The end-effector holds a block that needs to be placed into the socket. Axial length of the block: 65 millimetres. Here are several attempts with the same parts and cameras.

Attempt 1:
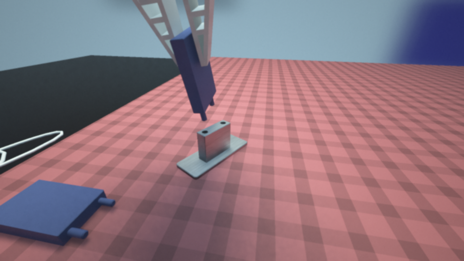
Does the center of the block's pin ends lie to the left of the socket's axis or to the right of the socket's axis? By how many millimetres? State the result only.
left, 4.5 mm
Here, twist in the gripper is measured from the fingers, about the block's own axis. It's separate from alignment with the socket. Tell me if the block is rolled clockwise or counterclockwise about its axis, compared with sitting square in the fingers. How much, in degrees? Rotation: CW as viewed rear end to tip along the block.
clockwise, 9°
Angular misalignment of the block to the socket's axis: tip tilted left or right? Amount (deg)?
right, 10°
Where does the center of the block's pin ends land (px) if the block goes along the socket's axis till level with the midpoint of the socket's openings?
(209,124)
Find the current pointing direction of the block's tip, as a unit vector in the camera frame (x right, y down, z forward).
[0.15, 0.76, 0.63]

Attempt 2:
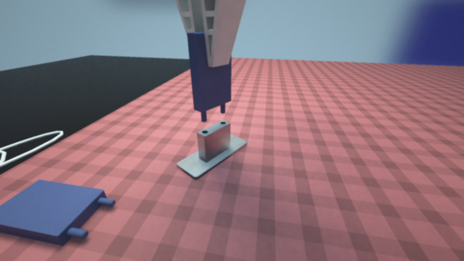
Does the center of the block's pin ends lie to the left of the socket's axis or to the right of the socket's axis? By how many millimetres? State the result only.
0.0 mm
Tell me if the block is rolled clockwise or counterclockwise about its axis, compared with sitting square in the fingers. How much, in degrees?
0°
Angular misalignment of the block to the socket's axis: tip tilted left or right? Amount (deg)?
0°
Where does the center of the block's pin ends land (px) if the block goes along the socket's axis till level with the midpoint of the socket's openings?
(214,127)
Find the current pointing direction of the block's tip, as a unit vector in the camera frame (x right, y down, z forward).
[-0.01, 0.88, 0.48]

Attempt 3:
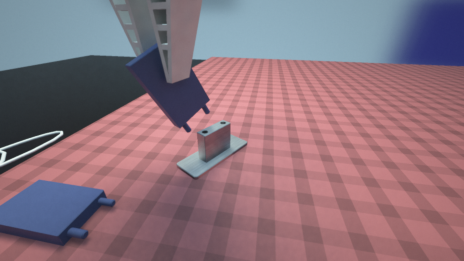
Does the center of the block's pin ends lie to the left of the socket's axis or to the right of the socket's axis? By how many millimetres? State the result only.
left, 13.1 mm
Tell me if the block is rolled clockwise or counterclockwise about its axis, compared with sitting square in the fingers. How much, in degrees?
clockwise, 14°
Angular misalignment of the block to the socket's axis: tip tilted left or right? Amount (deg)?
right, 24°
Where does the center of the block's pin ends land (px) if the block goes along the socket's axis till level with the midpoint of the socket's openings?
(199,129)
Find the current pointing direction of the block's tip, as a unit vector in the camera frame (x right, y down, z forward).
[0.37, 0.66, 0.65]

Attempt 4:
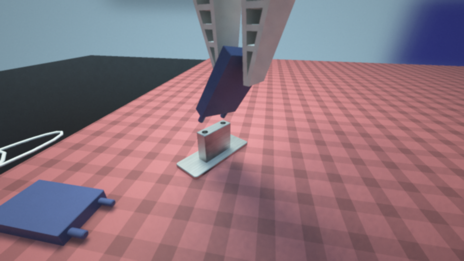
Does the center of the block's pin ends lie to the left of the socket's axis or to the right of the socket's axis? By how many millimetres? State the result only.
left, 1.9 mm
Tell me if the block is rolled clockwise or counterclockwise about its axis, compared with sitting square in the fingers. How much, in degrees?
clockwise, 10°
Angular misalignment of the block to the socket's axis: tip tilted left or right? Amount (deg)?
left, 22°
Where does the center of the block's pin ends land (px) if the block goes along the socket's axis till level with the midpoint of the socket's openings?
(212,128)
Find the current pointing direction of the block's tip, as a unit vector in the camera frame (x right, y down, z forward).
[-0.42, 0.59, 0.69]

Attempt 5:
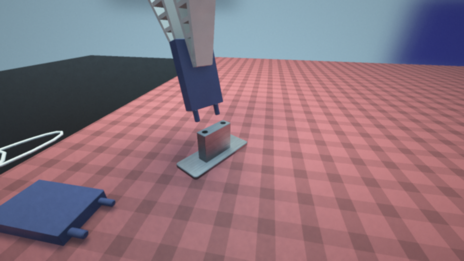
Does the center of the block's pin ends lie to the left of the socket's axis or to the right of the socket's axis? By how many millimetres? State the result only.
left, 5.2 mm
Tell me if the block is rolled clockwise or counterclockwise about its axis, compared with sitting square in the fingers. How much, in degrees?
clockwise, 4°
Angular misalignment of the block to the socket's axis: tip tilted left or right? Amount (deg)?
right, 9°
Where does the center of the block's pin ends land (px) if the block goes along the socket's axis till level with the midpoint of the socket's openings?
(208,124)
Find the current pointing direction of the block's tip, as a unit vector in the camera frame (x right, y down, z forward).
[0.18, 0.94, 0.28]

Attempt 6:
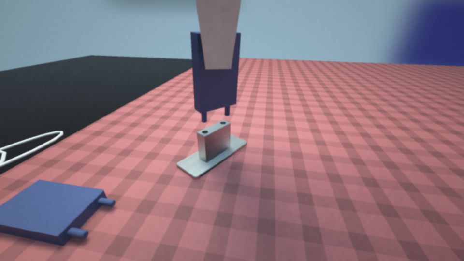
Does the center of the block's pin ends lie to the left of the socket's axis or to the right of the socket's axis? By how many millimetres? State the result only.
right, 1.7 mm
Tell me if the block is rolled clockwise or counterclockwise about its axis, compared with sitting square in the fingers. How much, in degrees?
counterclockwise, 29°
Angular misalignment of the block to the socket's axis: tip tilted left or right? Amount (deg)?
left, 2°
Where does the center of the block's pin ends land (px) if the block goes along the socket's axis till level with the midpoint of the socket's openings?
(216,129)
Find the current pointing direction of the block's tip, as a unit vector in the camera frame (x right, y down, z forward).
[-0.05, 0.86, 0.52]

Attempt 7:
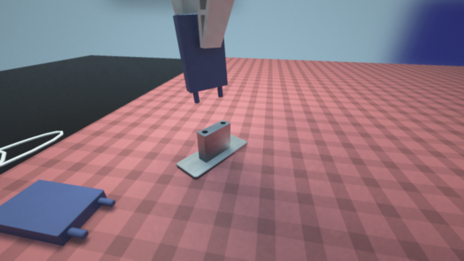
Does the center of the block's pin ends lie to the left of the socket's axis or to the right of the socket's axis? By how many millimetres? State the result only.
left, 3.4 mm
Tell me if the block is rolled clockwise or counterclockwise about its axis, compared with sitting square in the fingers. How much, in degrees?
clockwise, 19°
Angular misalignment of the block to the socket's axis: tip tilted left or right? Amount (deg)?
right, 5°
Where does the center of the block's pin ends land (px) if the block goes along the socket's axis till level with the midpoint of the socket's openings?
(210,121)
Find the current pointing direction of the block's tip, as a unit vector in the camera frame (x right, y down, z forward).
[0.07, 0.88, 0.47]

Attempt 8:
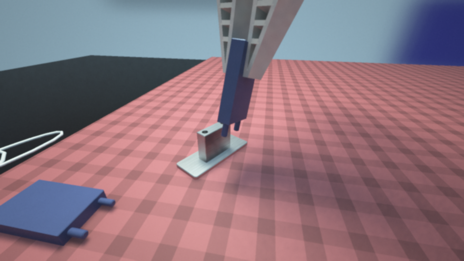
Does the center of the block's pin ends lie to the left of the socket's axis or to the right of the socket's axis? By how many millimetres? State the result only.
right, 13.2 mm
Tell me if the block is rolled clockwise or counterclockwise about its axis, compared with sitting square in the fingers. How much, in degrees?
counterclockwise, 15°
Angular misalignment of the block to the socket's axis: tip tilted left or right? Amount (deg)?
left, 11°
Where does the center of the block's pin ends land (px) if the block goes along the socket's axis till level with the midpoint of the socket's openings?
(230,139)
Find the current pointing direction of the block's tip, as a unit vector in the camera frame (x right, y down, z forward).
[-0.19, 0.94, 0.28]
